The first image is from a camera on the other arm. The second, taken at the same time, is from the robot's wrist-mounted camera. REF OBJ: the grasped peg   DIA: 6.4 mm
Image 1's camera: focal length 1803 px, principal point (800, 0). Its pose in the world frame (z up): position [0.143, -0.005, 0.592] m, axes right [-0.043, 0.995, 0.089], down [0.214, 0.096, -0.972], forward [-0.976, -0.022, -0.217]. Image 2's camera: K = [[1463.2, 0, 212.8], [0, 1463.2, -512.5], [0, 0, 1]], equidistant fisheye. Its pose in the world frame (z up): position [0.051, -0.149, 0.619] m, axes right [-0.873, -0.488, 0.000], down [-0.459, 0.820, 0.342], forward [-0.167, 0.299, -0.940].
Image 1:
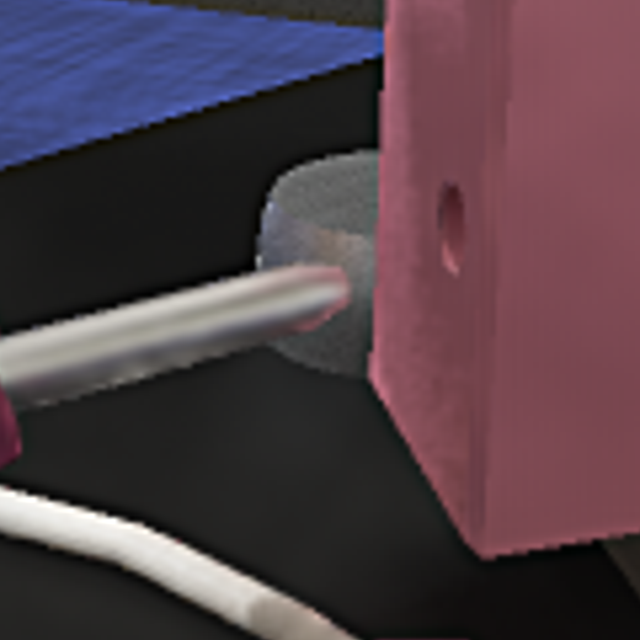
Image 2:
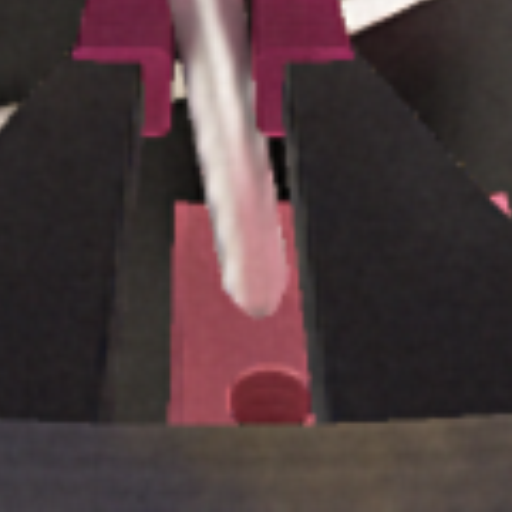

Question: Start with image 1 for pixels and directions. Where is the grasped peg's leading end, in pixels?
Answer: (343, 285)

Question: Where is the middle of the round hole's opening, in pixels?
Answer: (451, 225)

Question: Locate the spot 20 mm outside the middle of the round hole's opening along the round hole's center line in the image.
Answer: (232, 243)

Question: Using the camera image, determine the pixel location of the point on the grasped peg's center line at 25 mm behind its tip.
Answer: (58, 361)

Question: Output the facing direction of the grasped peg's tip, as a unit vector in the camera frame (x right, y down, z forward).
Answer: [0.82, -0.17, 0.54]

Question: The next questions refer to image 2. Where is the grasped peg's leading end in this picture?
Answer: (260, 305)

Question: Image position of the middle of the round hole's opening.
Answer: (270, 398)

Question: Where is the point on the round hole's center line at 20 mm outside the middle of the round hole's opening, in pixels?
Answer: (275, 280)

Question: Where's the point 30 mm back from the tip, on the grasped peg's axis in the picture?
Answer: (218, 70)

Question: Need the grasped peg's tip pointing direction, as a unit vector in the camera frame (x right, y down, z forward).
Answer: [0.14, 0.97, 0.22]

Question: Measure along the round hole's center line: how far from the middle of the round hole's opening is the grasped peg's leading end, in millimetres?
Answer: 10 mm

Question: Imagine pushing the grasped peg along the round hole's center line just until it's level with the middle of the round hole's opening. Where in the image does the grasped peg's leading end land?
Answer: (258, 363)

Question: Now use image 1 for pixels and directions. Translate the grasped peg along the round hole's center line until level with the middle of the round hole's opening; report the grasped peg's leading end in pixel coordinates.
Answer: (452, 275)

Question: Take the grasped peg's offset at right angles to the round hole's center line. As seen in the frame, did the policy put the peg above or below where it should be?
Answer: Below

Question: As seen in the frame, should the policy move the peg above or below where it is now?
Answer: Above

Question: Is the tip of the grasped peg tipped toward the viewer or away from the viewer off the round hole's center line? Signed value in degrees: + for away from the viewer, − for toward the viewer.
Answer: 5

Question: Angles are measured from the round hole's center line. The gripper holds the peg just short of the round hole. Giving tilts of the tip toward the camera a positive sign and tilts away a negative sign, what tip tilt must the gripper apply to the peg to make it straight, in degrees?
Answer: +5°

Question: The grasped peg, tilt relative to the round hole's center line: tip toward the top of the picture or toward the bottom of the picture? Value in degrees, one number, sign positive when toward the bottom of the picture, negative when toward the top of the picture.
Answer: -10

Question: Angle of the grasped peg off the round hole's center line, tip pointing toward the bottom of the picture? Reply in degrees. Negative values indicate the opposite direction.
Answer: -10
